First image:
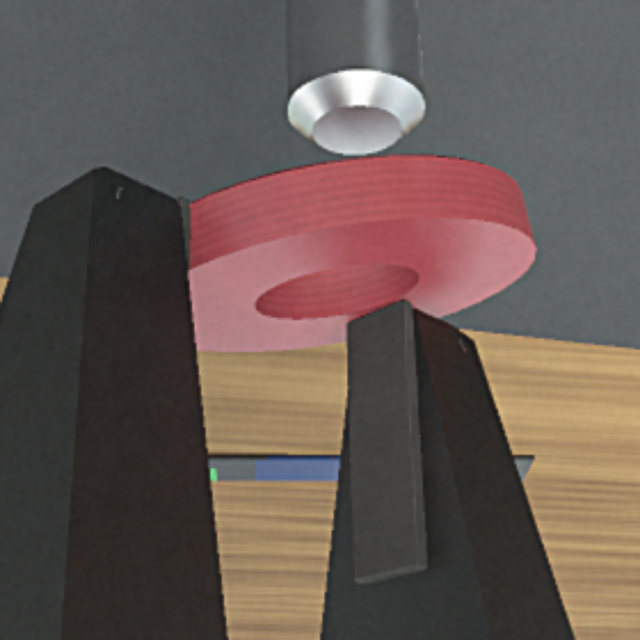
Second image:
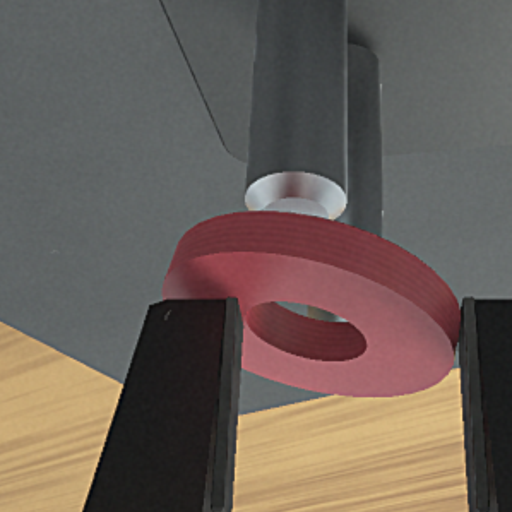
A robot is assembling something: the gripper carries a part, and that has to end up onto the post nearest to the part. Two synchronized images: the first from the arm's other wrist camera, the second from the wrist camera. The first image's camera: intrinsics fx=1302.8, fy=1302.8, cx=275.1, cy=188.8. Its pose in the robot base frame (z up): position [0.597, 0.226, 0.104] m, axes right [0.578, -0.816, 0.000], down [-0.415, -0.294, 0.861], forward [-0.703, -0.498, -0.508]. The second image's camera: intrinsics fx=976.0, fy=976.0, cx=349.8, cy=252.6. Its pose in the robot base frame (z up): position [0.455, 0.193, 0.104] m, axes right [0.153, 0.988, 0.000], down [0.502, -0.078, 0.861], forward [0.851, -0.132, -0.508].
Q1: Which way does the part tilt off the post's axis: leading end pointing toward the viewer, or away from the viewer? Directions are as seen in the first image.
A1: Toward
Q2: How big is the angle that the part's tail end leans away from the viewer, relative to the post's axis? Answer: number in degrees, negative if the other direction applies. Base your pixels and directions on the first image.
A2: +10
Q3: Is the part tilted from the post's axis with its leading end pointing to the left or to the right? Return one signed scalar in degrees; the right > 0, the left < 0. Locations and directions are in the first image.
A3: -9
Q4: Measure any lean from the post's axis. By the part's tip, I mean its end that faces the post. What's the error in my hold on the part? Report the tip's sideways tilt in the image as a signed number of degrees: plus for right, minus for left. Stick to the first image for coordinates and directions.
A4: -9°
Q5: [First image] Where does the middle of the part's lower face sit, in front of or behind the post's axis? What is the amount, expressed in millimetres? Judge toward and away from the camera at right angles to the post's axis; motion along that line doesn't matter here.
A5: In front, 1.0 mm
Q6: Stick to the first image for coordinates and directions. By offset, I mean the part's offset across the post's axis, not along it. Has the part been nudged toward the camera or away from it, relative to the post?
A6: Toward it
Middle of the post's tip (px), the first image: (356, 130)
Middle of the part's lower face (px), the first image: (326, 234)
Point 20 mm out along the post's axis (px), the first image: (366, 385)
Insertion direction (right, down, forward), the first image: [0.00, -0.86, 0.51]
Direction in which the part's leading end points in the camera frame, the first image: [-0.16, -0.92, 0.36]
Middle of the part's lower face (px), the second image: (317, 292)
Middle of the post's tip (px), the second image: (295, 216)
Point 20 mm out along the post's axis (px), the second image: (288, 405)
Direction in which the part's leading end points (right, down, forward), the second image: [0.22, -0.84, 0.50]
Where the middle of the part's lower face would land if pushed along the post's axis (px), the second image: (318, 210)
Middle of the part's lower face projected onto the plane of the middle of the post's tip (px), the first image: (323, 124)
